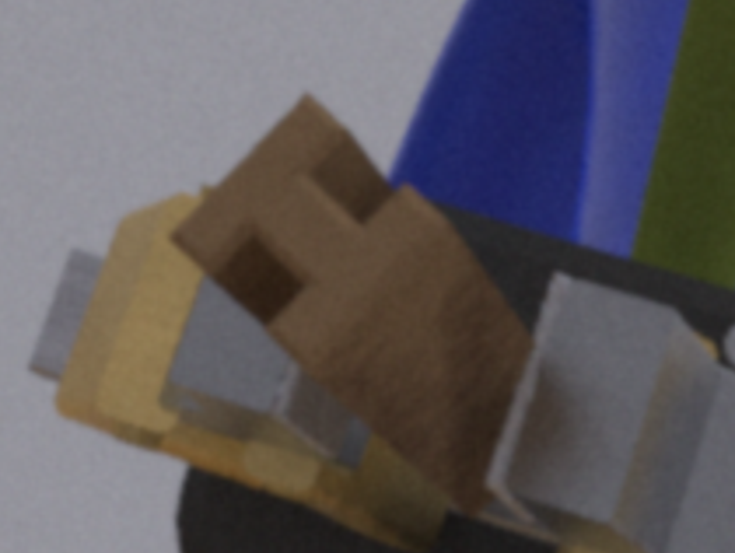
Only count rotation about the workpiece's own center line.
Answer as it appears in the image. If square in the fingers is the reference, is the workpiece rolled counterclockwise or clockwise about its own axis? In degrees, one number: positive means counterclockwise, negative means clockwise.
-25
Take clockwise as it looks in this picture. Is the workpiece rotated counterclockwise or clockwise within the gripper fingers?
Clockwise
